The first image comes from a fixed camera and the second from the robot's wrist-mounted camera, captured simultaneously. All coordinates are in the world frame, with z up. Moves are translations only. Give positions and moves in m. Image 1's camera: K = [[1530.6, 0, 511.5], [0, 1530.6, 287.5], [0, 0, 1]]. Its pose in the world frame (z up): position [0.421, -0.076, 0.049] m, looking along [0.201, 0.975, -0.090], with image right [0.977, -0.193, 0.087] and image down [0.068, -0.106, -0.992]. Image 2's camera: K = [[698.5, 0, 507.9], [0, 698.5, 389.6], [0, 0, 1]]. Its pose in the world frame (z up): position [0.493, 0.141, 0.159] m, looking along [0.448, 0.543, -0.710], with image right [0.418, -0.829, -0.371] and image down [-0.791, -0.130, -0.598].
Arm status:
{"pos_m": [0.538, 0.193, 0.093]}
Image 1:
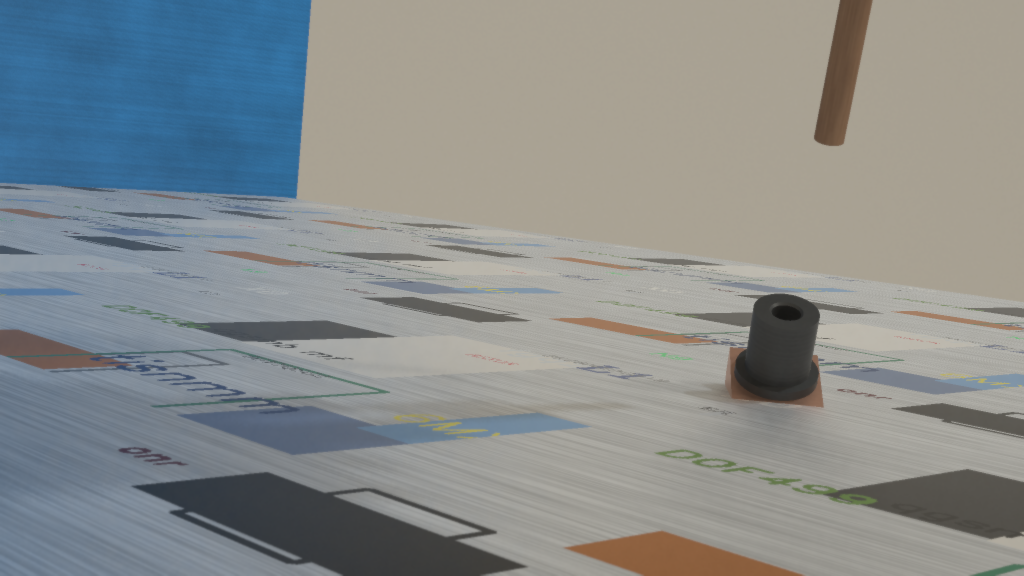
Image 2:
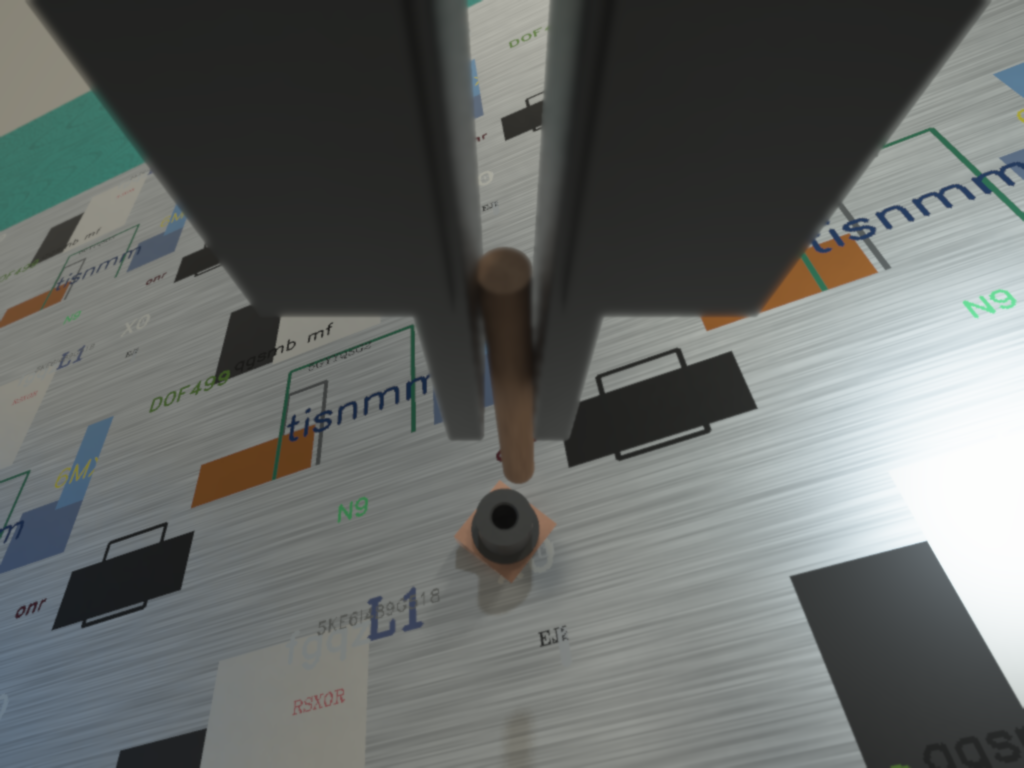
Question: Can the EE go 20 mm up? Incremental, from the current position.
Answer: [0.000, 0.000, 0.020]
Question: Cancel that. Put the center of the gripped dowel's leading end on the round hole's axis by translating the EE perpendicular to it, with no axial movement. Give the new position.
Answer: [0.537, 0.196, 0.094]
